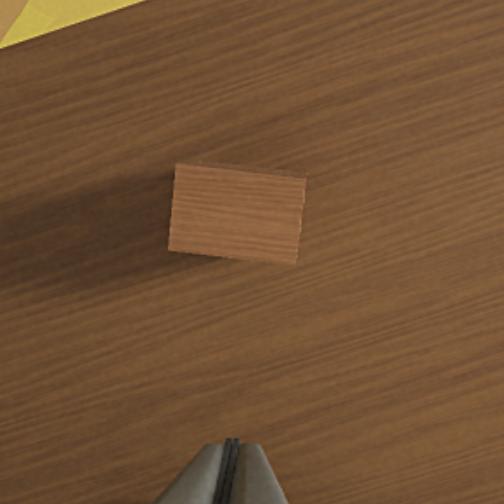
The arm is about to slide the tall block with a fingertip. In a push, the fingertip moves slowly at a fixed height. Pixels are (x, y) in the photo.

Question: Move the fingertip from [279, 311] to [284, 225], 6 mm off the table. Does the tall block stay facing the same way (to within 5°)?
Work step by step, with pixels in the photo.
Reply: In the photo, it goes mostly up.
The center of mass is at [245, 207]. Projected to the push's height, it's at [252, 202].
The push's line passes right of the center of mass.
Pushing up, right of the center of mass, turns it counterclockwise.
Answer: No
